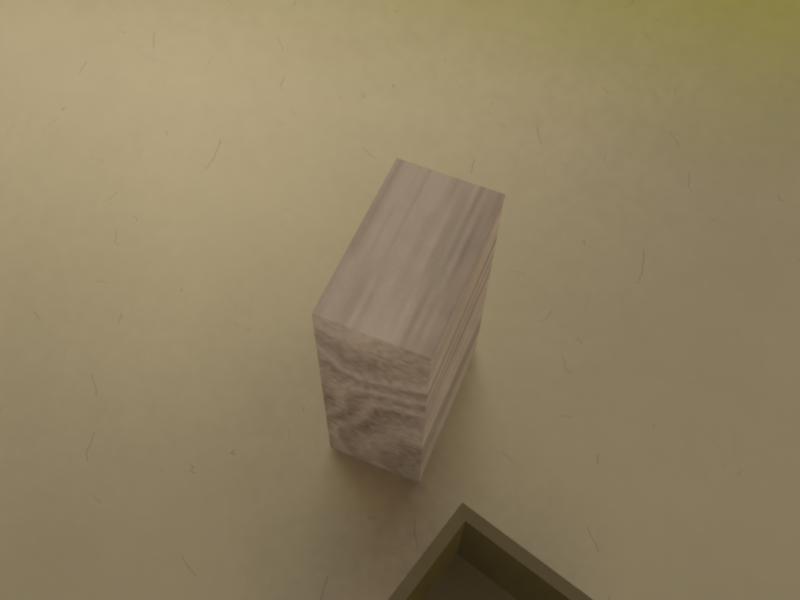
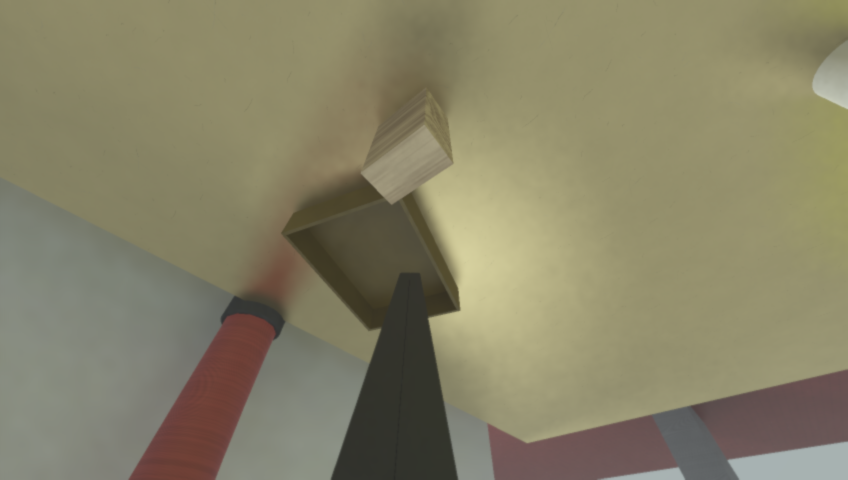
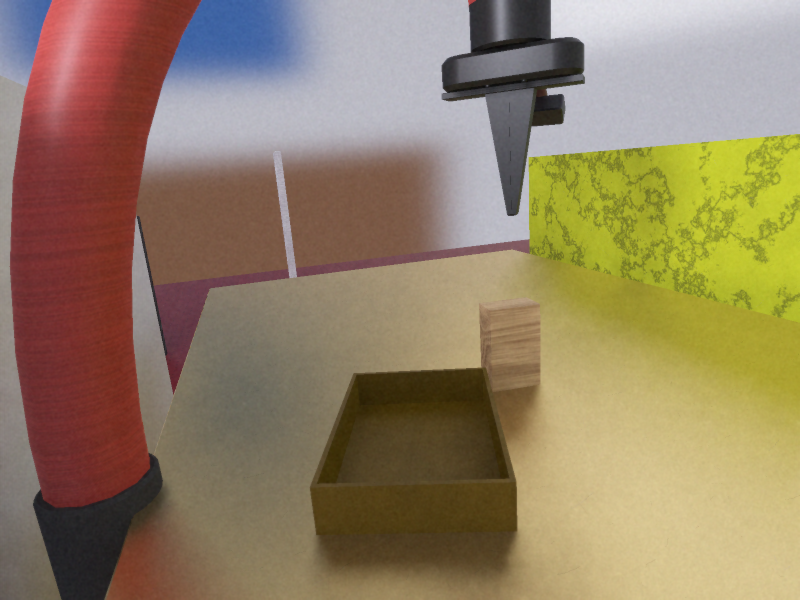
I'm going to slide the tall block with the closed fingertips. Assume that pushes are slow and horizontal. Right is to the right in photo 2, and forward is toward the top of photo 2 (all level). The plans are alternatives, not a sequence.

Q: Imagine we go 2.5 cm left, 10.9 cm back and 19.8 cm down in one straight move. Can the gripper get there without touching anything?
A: No.

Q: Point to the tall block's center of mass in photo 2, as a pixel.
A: (409, 142)

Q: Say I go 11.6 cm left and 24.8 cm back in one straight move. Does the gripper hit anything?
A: No
